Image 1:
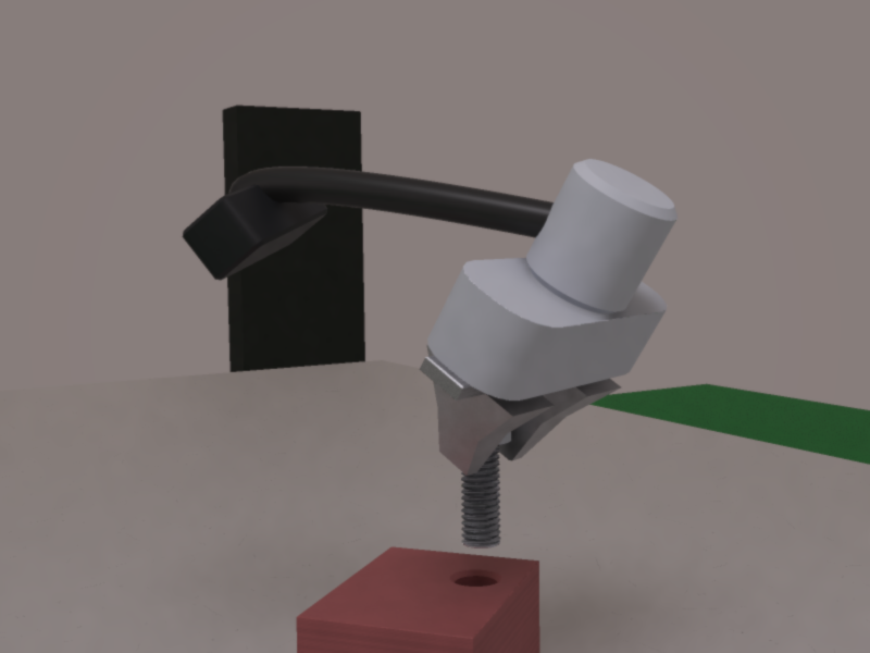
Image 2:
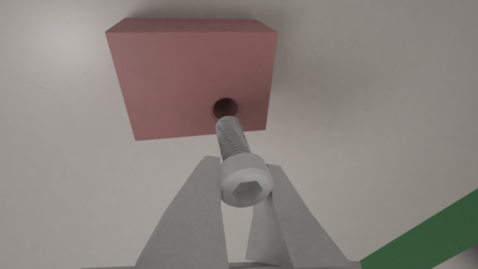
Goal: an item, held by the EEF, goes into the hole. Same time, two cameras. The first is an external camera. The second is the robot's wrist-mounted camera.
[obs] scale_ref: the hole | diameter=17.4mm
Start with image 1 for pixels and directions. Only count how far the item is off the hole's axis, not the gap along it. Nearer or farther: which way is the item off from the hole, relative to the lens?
Nearer
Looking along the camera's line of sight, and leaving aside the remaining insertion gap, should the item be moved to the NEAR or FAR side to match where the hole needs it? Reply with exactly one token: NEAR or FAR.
FAR
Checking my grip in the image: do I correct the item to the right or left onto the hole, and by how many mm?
Left, 2.3 mm
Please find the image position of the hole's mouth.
[475, 577]
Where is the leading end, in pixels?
[481, 543]
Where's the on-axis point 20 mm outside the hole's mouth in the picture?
[475, 529]
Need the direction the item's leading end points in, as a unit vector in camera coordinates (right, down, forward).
[0.01, 1.00, 0.09]
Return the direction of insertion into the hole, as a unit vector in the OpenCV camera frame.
[0.01, 1.00, 0.09]
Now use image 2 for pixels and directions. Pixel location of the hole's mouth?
[226, 110]
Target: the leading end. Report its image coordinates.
[227, 126]
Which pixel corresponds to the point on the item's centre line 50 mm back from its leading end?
[245, 184]
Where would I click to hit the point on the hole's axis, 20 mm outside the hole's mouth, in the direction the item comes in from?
[231, 126]
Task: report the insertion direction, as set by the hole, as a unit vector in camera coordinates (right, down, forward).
[-0.20, -0.56, 0.80]
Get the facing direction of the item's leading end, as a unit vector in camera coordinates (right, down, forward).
[-0.20, -0.56, 0.80]
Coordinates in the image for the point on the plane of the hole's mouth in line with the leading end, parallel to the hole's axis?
[224, 114]
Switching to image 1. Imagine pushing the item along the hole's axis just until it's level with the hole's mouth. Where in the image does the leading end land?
[481, 579]
